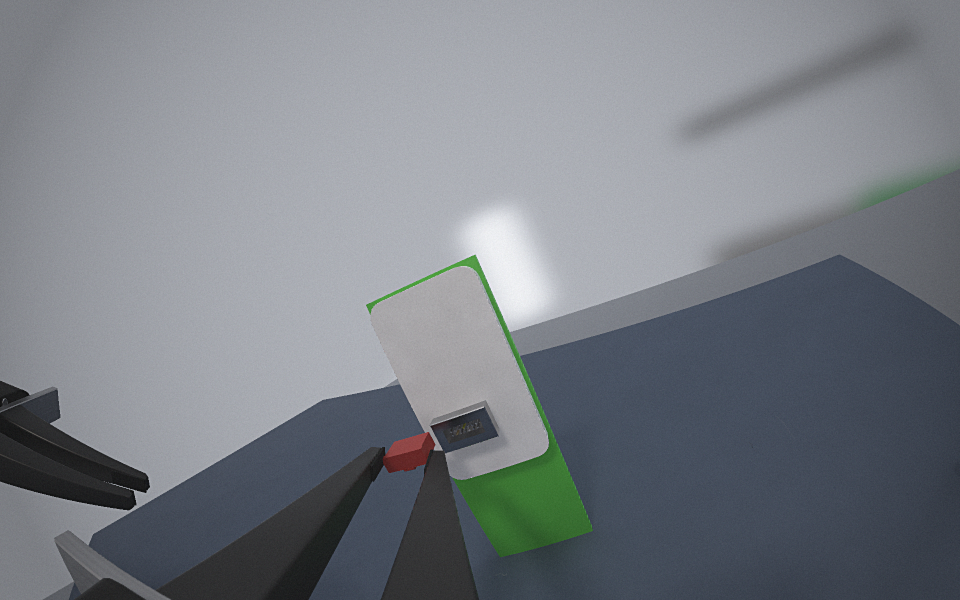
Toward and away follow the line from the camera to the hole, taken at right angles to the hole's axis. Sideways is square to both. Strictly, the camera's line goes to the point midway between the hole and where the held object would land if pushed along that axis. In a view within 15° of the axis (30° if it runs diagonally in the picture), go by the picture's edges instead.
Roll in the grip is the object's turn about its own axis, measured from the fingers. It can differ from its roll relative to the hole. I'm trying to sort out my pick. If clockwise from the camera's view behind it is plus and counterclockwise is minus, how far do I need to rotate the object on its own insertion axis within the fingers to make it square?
23°
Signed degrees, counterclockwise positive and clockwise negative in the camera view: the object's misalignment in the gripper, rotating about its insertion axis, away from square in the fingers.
23°
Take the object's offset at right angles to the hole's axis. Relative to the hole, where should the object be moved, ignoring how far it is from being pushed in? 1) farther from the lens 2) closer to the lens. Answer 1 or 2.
2
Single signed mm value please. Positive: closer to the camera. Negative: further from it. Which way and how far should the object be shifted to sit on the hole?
10.4
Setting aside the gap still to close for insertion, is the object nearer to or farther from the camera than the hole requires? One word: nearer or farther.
farther
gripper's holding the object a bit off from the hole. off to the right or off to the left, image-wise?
to the left
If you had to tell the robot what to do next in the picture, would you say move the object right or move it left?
I'd say move it right.
